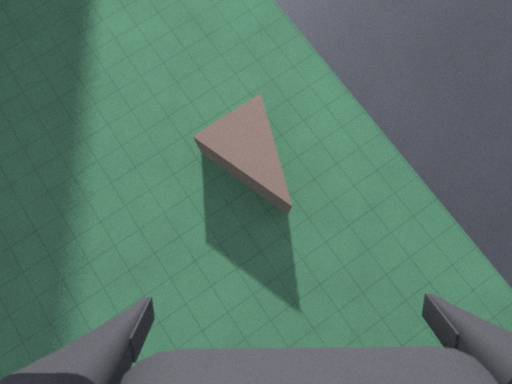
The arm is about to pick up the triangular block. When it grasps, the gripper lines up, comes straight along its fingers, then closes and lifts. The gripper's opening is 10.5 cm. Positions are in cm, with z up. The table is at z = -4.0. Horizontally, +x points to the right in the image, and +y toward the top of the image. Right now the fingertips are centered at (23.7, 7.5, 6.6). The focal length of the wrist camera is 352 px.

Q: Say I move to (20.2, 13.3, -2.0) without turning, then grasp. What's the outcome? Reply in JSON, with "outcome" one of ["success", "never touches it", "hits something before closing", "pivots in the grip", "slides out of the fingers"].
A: {"outcome": "success"}

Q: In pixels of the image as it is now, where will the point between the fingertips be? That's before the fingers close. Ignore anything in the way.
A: (224, 200)

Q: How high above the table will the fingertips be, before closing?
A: 2.0 cm

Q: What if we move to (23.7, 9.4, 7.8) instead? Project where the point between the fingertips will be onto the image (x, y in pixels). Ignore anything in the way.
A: (289, 253)

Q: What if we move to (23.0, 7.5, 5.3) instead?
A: (268, 302)

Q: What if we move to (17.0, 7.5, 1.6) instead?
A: (155, 296)

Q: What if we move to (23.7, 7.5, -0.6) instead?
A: (278, 293)

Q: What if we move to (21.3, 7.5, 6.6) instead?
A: (226, 305)

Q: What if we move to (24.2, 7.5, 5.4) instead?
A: (296, 300)

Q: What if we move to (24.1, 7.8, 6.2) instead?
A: (296, 295)
